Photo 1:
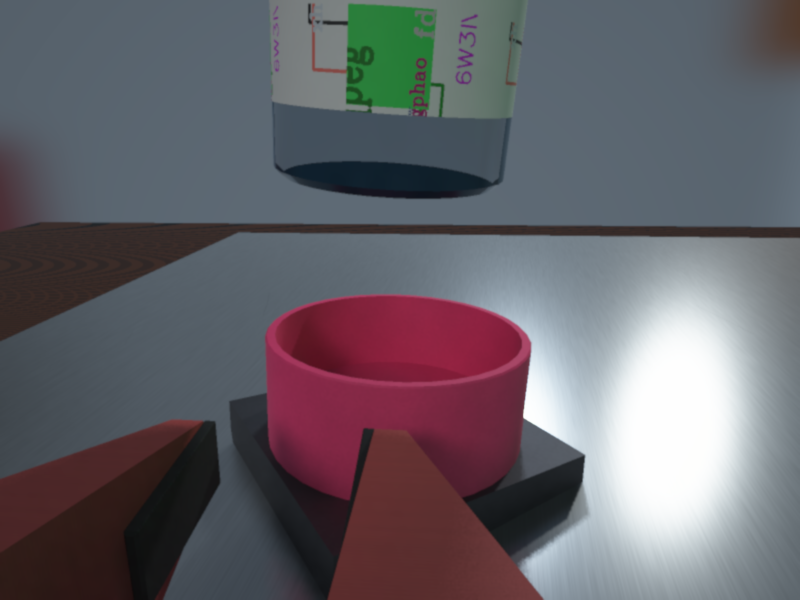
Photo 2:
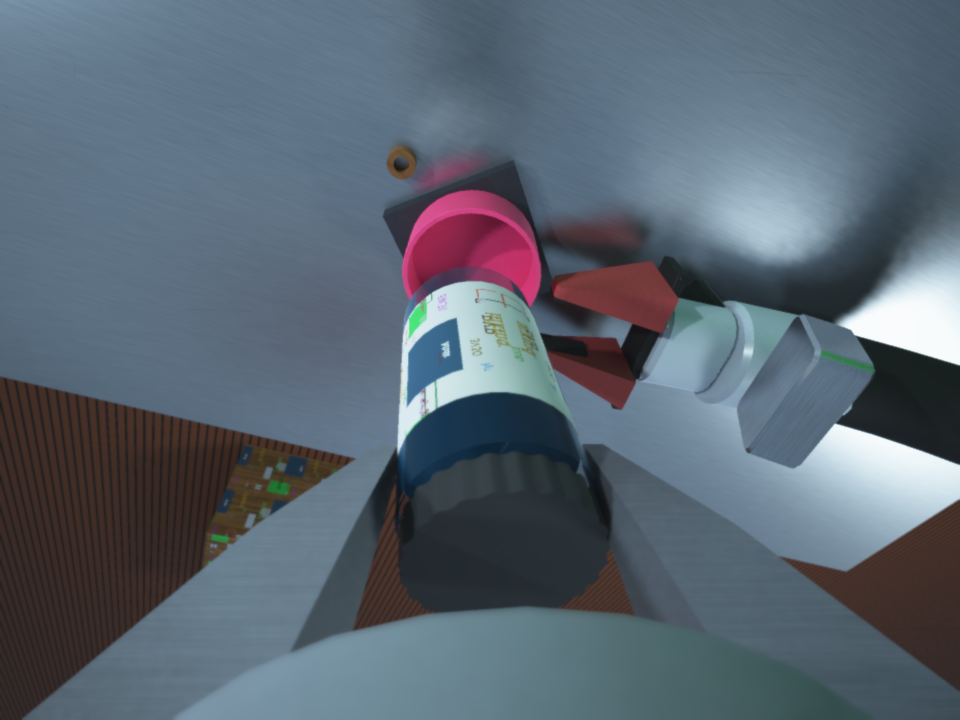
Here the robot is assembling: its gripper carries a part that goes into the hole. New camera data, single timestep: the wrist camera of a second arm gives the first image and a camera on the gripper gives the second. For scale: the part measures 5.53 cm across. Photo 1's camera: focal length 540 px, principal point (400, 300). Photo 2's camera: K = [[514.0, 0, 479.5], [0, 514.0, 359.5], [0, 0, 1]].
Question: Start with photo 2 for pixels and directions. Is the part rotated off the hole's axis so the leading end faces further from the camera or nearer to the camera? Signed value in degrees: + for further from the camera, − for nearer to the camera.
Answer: 1

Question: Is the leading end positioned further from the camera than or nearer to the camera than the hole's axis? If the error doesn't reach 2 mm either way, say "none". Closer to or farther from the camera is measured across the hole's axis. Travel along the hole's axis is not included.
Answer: further

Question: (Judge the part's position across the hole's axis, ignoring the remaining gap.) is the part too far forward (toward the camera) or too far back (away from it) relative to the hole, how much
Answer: too far back, 3.8 mm

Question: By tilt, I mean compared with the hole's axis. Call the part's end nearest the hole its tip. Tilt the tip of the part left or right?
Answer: Right

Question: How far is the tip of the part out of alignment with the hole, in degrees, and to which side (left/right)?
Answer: 6 degrees, left

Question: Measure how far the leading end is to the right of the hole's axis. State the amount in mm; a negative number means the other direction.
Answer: -1.2

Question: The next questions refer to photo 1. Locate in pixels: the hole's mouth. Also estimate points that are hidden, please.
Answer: (398, 330)

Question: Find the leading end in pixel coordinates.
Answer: (389, 177)

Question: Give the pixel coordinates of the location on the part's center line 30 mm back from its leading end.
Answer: (396, 42)

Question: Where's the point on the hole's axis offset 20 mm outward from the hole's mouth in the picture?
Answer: (401, 256)

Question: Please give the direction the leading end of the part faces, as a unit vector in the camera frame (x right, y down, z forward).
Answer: [-0.06, 0.92, 0.37]

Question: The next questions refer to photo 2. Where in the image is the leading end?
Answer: (467, 323)

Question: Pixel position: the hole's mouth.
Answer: (471, 276)

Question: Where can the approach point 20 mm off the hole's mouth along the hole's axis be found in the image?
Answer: (471, 295)

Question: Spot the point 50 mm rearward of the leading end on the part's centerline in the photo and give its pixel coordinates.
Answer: (478, 392)

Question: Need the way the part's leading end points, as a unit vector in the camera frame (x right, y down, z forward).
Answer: [-0.10, -0.55, 0.83]

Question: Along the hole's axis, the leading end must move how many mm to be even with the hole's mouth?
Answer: 39.5 mm

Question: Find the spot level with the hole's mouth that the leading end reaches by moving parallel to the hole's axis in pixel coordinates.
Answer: (469, 283)

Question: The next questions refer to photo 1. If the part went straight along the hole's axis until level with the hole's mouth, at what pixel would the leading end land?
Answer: (384, 328)
